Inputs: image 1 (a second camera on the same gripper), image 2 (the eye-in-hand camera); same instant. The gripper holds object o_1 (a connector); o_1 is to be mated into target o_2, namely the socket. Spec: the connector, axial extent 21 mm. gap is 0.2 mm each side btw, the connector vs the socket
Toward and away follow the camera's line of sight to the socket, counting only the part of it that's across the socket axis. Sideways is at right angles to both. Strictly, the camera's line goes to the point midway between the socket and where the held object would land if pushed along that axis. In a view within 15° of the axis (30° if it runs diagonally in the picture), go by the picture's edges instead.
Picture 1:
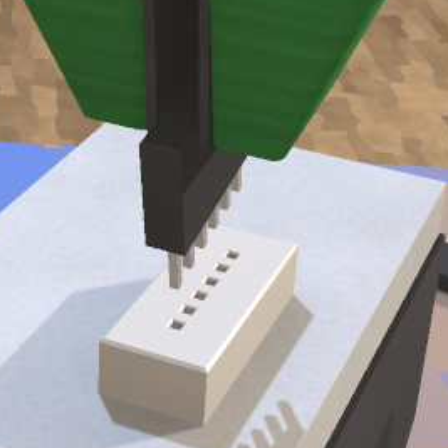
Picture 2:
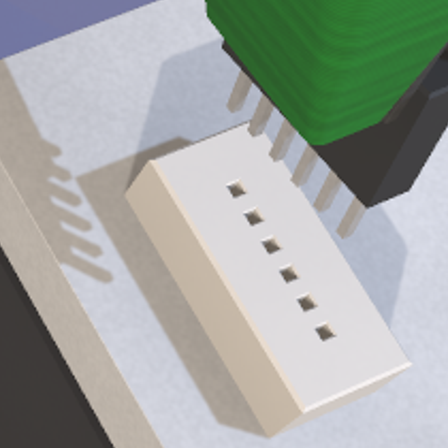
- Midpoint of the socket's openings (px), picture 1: x=205, y=288
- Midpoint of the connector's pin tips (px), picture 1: x=207, y=235
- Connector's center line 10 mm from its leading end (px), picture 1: x=205, y=167
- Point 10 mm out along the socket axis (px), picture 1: x=209, y=216
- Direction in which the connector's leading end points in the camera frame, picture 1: [0.02, 0.73, 0.68]
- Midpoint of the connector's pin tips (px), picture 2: x=287, y=169
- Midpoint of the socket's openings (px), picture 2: x=280, y=258
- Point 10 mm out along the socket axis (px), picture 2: x=327, y=211
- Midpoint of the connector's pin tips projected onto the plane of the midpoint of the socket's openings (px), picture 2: x=239, y=222
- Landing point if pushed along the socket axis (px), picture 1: x=202, y=313
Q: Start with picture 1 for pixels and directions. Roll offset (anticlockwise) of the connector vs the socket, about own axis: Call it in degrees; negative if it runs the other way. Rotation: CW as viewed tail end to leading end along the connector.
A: 0.0
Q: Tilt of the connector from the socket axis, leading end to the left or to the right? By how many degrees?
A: Right, 3.5°
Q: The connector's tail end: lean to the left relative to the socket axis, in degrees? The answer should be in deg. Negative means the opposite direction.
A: +3.5
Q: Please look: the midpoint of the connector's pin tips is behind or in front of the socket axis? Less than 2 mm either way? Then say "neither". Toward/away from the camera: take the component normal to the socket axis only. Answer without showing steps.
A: In front
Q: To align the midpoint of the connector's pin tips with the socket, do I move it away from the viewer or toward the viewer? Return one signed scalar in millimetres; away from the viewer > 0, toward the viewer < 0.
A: +5.5
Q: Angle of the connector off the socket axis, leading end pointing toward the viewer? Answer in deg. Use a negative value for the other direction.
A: -12.3
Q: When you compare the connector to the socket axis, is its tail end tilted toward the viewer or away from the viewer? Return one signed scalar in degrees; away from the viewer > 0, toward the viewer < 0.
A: -12.3
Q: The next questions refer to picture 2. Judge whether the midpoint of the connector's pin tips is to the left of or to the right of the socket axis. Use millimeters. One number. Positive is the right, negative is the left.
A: -5.5
